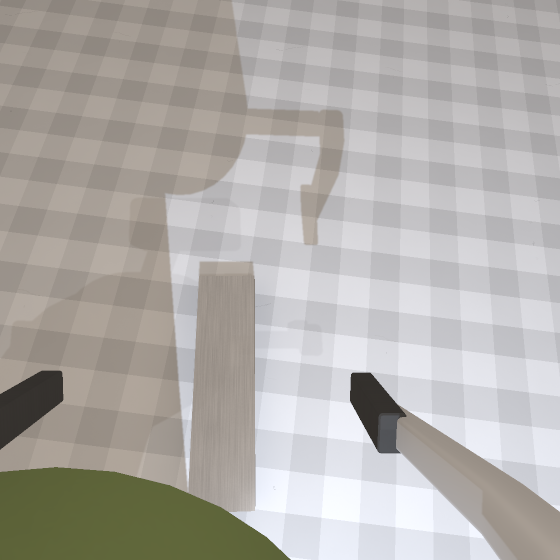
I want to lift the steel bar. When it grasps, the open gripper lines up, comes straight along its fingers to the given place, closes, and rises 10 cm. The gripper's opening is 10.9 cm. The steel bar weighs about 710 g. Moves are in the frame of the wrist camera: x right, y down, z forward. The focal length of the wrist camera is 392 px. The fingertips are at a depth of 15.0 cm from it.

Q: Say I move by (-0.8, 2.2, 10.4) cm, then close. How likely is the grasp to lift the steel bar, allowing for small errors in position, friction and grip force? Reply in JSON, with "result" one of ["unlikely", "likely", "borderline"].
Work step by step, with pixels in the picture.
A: Open fingertips: (139, 376) and (308, 377)
Their height above the table: 0.9 cm
Way in: clear.
The fingers overlap it by 1.1 cm from their tips.
Width at the pads: 3.7 cm
Once gripped, the pads press on it head-on.
Weight: about 710 g
Center of mass: (225, 383)
The pads can hold that.
Answer: {"result": "likely"}
